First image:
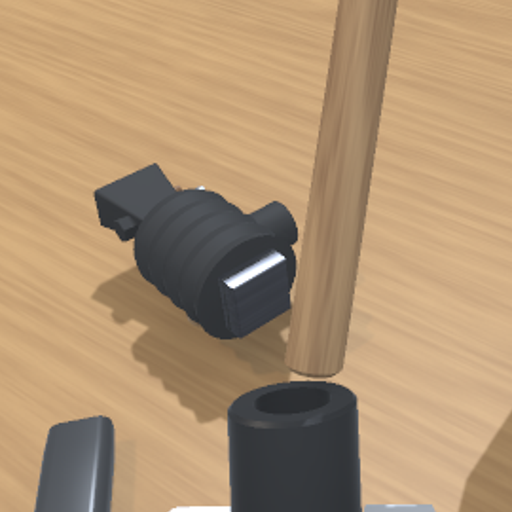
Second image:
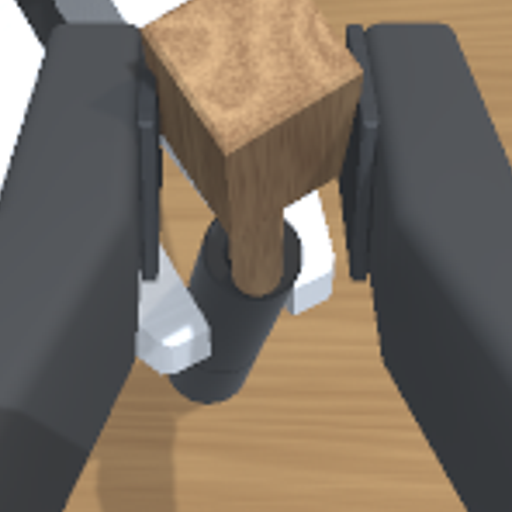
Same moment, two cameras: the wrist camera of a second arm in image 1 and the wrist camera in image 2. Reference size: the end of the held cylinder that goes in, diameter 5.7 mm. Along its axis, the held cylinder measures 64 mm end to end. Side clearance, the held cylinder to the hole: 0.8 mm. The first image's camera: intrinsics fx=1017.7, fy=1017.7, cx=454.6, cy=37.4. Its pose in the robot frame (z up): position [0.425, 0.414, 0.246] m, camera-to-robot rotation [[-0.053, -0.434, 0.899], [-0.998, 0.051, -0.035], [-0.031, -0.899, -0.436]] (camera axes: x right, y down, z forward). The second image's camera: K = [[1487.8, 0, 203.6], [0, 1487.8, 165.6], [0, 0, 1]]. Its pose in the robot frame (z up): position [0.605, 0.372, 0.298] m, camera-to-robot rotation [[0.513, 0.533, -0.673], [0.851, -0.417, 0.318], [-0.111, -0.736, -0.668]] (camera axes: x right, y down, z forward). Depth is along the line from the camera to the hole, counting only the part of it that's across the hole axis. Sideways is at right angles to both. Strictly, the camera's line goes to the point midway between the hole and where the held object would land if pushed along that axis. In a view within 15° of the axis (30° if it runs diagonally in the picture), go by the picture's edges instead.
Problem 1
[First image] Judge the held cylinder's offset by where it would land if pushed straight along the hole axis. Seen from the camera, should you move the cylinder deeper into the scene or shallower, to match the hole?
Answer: Shallower
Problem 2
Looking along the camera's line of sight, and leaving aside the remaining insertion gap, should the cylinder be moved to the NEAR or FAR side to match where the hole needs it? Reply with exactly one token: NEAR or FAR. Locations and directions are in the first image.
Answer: NEAR
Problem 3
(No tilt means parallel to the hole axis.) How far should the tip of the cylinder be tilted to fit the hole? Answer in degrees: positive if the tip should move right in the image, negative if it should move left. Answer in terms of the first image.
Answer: +11°
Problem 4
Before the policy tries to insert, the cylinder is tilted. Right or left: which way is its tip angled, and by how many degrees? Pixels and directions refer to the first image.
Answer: Left, 11 degrees
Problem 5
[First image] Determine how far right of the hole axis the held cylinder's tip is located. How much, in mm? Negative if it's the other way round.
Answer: 2.0
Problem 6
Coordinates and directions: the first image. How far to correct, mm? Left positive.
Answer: 2.0 mm
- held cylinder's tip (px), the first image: (313, 370)
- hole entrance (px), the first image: (292, 400)
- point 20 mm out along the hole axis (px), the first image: (284, 186)
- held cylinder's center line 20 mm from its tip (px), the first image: (343, 165)
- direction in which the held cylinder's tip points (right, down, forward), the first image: [-0.15, 0.99, -0.02]
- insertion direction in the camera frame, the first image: [0.04, 1.00, -0.01]
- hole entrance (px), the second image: (253, 251)
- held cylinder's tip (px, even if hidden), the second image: (256, 272)
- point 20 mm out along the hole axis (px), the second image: (282, 181)
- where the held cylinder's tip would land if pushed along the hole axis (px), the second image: (254, 278)
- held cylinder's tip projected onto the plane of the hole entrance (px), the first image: (313, 388)
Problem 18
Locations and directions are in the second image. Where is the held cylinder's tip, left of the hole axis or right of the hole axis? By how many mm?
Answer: 1.4 mm right
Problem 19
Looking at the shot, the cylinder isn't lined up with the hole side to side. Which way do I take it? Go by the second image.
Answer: Left
